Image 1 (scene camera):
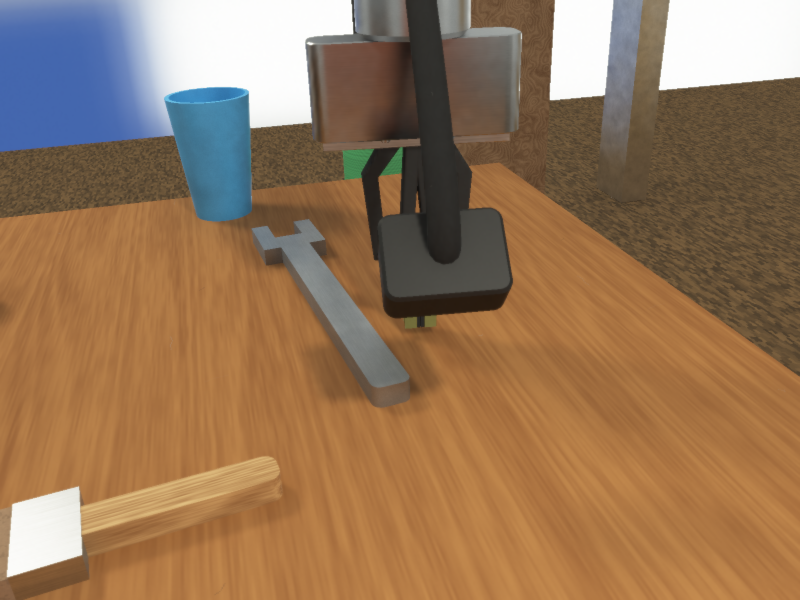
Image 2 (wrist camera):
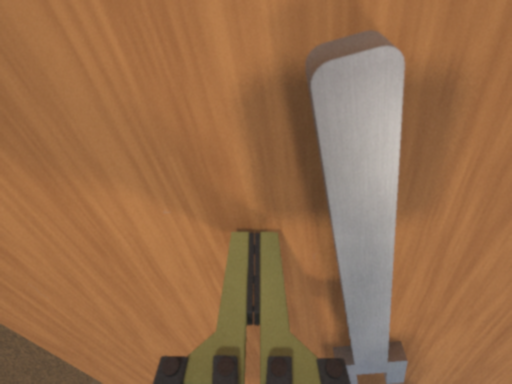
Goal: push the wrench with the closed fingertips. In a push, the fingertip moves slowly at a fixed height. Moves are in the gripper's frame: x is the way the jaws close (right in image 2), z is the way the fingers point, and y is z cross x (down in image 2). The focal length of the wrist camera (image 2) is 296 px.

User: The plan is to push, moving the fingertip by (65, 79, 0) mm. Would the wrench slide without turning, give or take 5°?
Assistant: Yes
